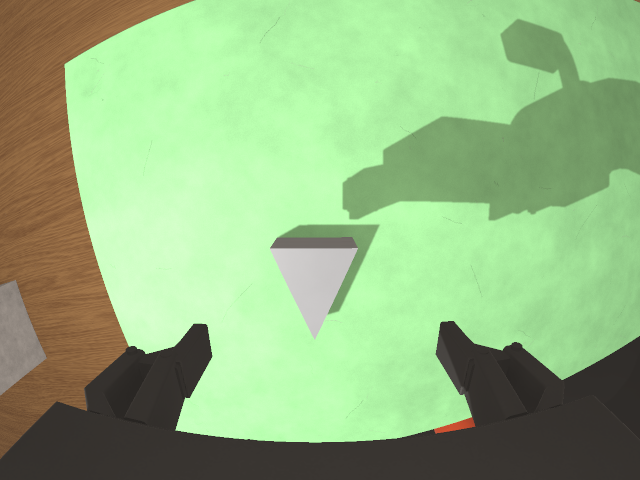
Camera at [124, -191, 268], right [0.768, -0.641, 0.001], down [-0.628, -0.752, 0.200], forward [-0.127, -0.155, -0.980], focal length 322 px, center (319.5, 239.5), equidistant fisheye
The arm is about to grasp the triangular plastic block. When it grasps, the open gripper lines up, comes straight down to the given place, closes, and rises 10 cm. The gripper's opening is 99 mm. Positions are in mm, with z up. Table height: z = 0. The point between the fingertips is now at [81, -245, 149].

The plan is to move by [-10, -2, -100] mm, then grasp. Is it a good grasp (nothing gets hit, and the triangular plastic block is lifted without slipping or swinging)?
No.

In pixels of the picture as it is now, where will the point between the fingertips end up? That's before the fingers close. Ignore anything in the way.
[313, 283]
